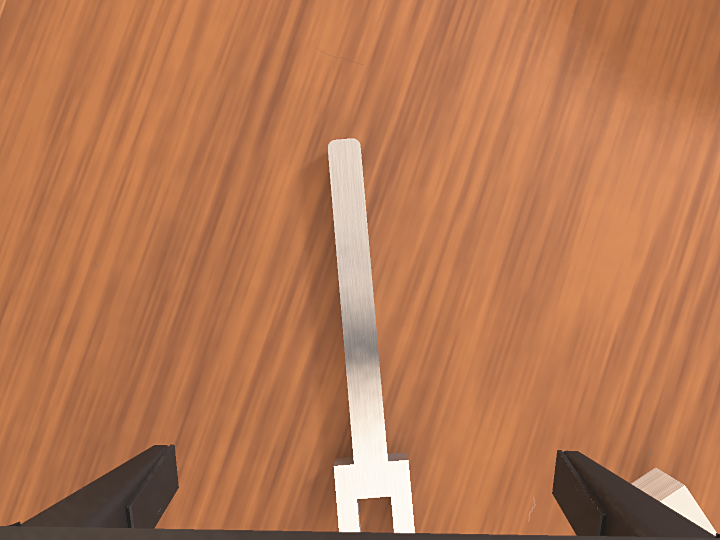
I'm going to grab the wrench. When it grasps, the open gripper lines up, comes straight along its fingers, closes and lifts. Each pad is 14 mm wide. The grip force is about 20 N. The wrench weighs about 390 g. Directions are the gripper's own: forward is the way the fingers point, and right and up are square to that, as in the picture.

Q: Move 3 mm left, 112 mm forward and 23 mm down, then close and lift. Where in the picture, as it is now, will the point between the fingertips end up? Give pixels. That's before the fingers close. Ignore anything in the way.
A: (360, 369)

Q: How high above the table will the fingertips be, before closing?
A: 7 mm

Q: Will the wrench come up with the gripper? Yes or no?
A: Yes

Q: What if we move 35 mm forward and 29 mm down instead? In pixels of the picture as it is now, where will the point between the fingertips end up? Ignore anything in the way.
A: (364, 473)

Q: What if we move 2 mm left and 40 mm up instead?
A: (356, 337)
